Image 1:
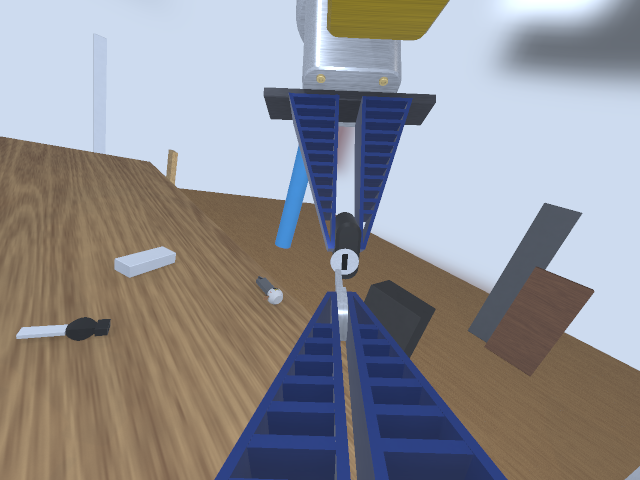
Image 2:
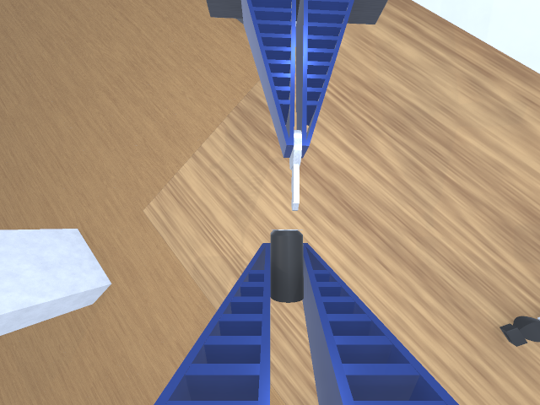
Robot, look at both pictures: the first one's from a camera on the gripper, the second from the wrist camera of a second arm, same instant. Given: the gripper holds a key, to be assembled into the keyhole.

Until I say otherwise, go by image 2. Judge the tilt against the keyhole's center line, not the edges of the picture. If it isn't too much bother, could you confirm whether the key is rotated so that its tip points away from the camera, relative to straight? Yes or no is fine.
No

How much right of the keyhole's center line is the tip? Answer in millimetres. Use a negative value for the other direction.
+3.8

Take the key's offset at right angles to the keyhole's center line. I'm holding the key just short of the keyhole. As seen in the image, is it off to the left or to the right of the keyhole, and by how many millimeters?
To the right, 3.8 mm

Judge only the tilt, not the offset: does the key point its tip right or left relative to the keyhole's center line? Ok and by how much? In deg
Left, 1 deg

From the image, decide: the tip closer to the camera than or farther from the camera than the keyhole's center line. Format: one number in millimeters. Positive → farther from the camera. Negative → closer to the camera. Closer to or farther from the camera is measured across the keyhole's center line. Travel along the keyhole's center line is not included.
+3.1

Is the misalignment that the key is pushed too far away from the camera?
Yes
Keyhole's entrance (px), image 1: [344, 261]
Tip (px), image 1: [337, 274]
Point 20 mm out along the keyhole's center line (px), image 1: [348, 280]
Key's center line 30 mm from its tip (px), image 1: [340, 312]
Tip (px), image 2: [294, 210]
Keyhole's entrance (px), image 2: [287, 229]
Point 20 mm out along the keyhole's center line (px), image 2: [286, 187]
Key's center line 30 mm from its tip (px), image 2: [295, 150]
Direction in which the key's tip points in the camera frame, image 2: [-0.02, 0.99, -0.13]
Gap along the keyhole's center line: 9.2 mm
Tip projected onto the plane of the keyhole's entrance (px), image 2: [295, 229]
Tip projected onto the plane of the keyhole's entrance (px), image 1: [336, 266]

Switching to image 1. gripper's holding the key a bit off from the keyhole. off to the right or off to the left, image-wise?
to the left

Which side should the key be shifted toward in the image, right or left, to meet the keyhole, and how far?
Right, 4.5 mm
